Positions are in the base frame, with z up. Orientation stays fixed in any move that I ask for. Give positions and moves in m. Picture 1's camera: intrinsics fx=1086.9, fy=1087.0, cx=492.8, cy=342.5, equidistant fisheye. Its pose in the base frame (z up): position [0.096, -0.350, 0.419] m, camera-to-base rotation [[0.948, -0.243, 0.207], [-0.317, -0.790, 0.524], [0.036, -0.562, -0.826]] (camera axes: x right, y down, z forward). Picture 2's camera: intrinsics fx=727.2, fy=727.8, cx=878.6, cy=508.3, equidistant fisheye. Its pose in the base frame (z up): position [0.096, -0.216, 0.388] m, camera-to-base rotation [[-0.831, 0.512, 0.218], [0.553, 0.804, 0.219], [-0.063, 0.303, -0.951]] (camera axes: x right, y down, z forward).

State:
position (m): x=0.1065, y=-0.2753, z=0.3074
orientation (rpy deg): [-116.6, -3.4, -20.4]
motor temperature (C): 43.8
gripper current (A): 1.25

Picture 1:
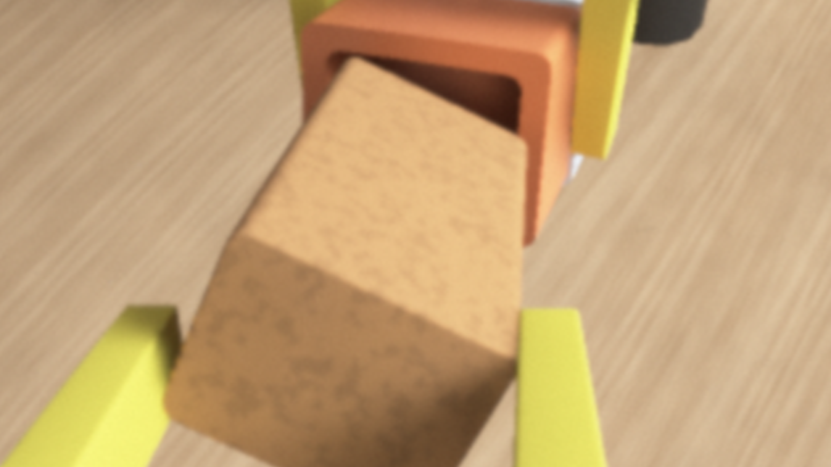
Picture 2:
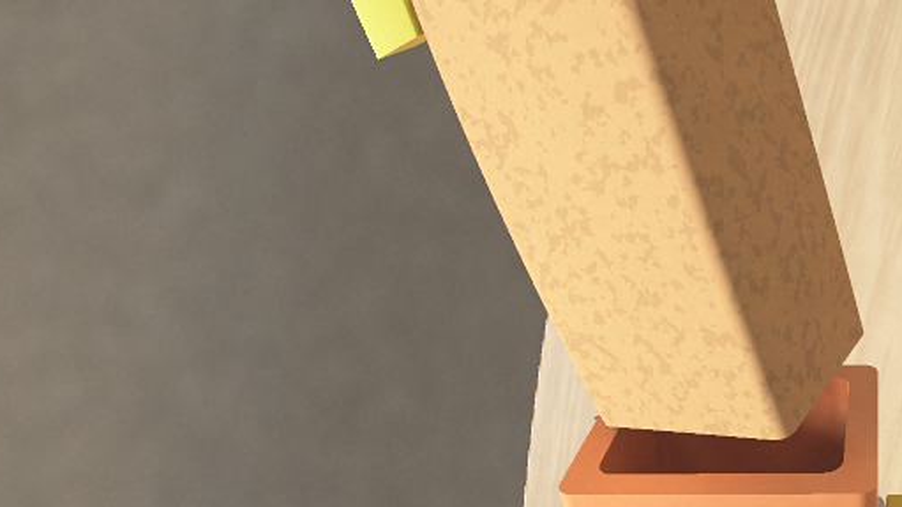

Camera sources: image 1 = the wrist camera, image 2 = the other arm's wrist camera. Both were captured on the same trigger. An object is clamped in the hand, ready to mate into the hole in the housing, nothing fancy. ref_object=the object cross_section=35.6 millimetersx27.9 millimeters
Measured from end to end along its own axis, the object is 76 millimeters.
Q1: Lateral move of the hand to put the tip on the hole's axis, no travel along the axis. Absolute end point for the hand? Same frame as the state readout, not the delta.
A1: x=0.1073, y=-0.2745, z=0.3103
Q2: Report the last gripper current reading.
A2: 1.25 A
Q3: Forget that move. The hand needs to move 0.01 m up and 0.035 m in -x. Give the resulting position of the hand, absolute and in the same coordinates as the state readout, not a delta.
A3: x=0.0715, y=-0.2753, z=0.3174
